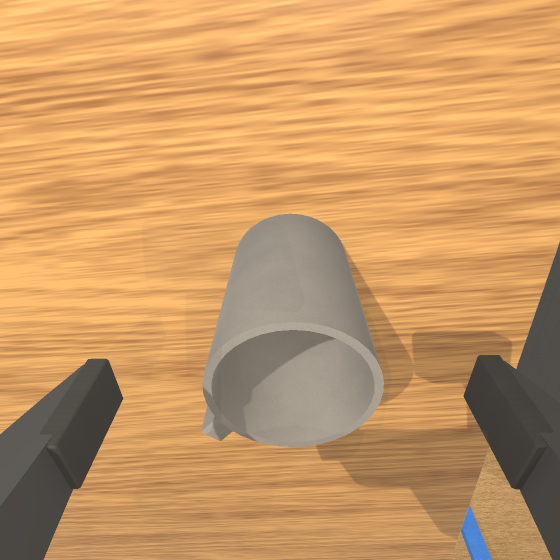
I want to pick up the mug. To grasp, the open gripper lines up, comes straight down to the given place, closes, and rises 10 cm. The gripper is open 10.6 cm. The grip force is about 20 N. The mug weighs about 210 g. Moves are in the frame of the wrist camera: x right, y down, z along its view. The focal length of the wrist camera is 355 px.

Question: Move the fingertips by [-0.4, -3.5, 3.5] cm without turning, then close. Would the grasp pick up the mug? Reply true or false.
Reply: false

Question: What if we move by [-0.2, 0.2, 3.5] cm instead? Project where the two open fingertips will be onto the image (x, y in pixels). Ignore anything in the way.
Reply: [152, 360] and [416, 357]
